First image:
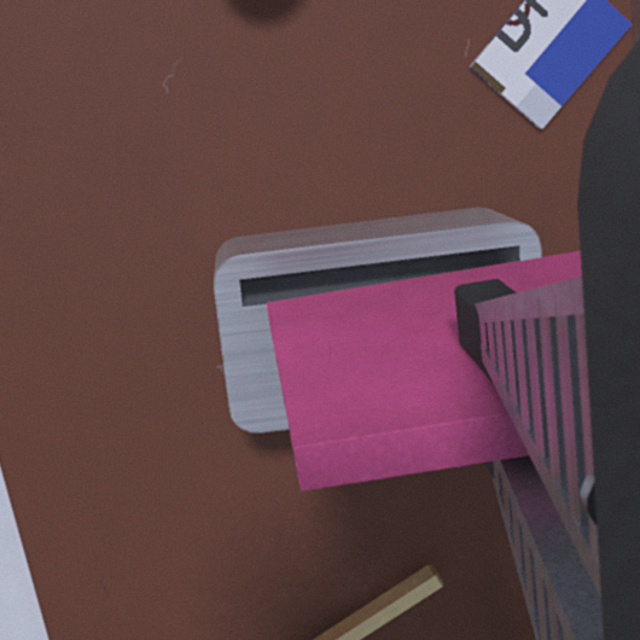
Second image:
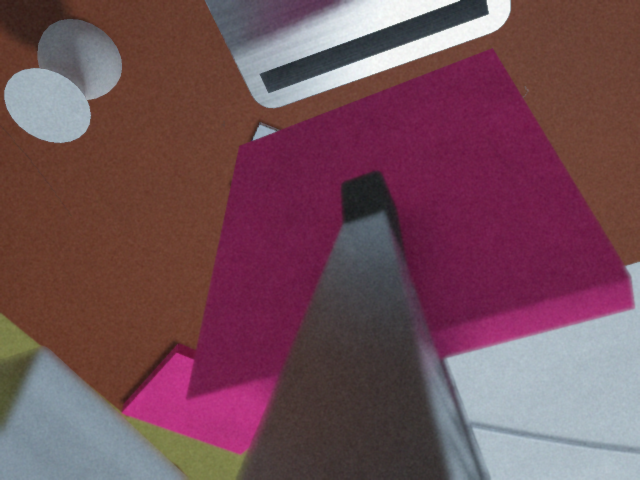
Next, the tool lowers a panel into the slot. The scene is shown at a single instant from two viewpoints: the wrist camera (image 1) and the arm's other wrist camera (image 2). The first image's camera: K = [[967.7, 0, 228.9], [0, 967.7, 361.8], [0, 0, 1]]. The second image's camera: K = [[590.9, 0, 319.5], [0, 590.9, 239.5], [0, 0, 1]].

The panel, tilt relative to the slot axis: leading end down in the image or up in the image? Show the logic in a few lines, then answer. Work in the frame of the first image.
Leading end at [427, 291]
20 mm back along its center line: [450, 316]
If it were straight, that would be at [449, 312]
The difference has a component of 3.9 px down in the image
At about 5.48 px/mm, that's 3.9 / 5.48 = 0.7 mm
Its rear end leans asin(0.7 / 20) = 2° that way, so its leading end points up in the image
=> Up

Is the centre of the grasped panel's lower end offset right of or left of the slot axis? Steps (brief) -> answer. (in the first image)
Leading end at [427, 291], slot at [379, 276]
Gap along the axis ≈ 30.4 mm
Pushed straight in, it lands at [401, 265]
Its miss has a component of 21.0 px right
Scale that way ≈ 4.36 px/mm
Offset = 21.0 / 4.36 = 4.8 mm
=> Right

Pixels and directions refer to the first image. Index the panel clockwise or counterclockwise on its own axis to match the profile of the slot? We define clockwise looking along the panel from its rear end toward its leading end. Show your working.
Across its leading end, its midline runs from [268, 317] to [588, 264]
Matched to the slot, that would run from [267, 310] to [588, 271]
So it's rolled about 3° counterclockwise
=> Clockwise

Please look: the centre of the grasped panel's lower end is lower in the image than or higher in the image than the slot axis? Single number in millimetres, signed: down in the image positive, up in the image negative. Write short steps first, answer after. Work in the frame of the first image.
Leading end at [427, 291], slot at [379, 276]
Gap along the axis ≈ 30.4 mm
Pushed straight in, it lands at [401, 265]
Its miss has a component of 10.5 px up in the image
Scale that way ≈ 4.32 px/mm
Offset = 10.5 / 4.32 = 2.4 mm
=> -2.4

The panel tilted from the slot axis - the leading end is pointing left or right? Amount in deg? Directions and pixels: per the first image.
Left, 1 degree

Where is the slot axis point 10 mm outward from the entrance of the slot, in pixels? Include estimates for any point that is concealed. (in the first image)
[386, 284]

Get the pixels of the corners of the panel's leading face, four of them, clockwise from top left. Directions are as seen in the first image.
[266, 302], [587, 249], [589, 279], [270, 331]

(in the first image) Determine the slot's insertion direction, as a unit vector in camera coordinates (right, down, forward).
[0.00, -0.26, 0.97]

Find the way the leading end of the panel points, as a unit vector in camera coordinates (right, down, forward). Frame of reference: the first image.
[-0.01, -0.29, 0.96]

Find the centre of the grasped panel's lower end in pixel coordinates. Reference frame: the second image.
[363, 110]

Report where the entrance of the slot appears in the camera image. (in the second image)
[370, 45]

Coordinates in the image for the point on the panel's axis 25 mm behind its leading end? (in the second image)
[370, 165]

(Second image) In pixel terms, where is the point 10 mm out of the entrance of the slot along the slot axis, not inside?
[374, 60]

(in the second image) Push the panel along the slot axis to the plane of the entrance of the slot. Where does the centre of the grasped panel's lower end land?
[355, 57]

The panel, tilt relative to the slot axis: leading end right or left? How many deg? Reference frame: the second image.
Right, 1 degree
